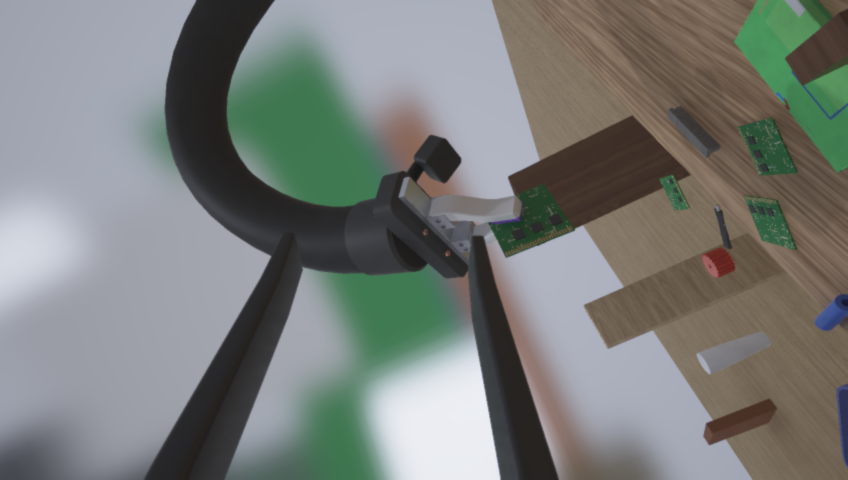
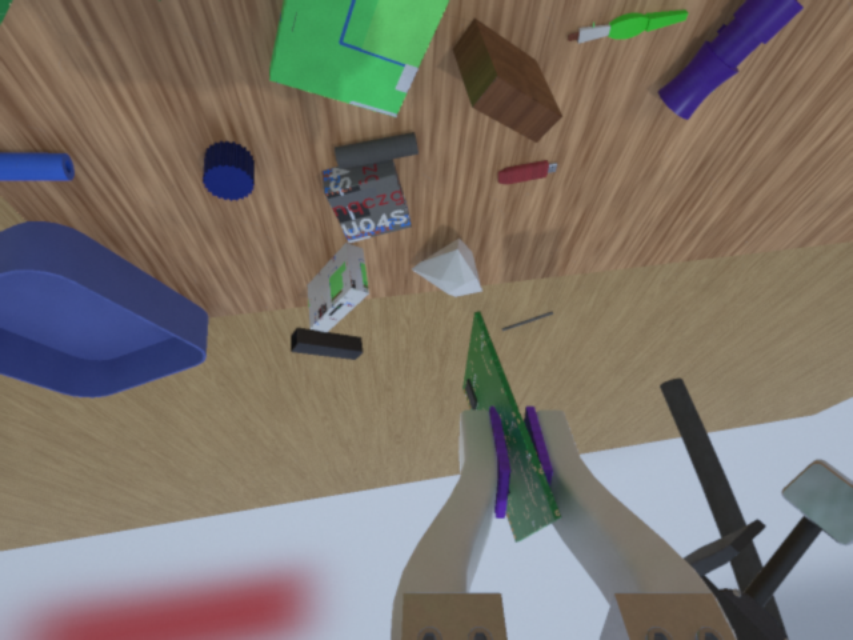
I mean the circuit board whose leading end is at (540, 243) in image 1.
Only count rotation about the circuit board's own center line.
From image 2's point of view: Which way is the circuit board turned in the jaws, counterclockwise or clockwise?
Counterclockwise

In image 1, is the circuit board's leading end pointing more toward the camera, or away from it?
Toward
